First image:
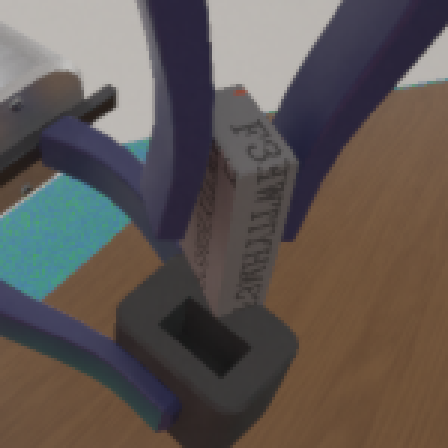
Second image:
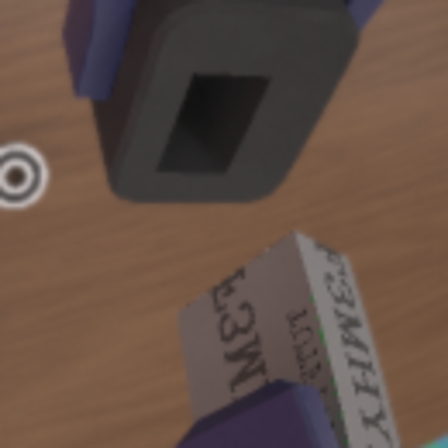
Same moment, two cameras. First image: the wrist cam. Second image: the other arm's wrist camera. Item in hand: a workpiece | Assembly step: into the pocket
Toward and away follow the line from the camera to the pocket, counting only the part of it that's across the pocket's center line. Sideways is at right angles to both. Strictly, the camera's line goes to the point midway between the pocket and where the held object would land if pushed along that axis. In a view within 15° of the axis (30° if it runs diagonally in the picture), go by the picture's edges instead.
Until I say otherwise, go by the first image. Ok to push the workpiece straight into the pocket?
Not yet. Swing the workpiece's rear end 3° right, pivoting on its tip. Turn it 27° counterclockwise, as seen from its rear end. Then push it straight in.

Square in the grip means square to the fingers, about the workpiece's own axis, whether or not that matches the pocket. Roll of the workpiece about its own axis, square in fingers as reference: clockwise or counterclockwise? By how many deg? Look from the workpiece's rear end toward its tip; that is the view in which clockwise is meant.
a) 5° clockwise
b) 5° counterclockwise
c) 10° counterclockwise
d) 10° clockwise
c

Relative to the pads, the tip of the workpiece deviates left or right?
Right
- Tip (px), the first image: (220, 271)
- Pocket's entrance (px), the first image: (205, 336)
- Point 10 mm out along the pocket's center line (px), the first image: (210, 315)
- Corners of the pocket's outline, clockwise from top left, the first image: (157, 324), (189, 295), (252, 348), (221, 379)
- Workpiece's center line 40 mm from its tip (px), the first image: (238, 142)
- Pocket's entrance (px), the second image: (211, 127)
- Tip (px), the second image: (260, 283)
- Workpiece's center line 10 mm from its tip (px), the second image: (276, 350)
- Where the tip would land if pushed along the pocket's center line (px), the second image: (213, 125)
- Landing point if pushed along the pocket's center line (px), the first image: (204, 334)

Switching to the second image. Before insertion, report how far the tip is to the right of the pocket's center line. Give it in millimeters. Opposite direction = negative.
0.3

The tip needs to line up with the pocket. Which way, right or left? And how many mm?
Left, 0.3 mm

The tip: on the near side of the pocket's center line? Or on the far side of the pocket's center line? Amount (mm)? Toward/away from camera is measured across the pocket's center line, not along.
Near side, 0.3 mm
